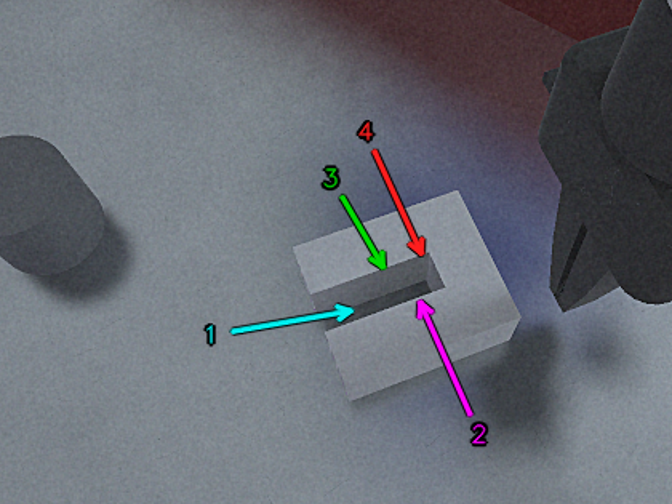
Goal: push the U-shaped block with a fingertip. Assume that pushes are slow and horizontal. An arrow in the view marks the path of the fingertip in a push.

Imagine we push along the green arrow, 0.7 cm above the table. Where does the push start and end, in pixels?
From [342, 197] to [383, 266]

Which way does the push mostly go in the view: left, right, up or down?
down

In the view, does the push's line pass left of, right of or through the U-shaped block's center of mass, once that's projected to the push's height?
Through it

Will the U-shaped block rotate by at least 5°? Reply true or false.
false
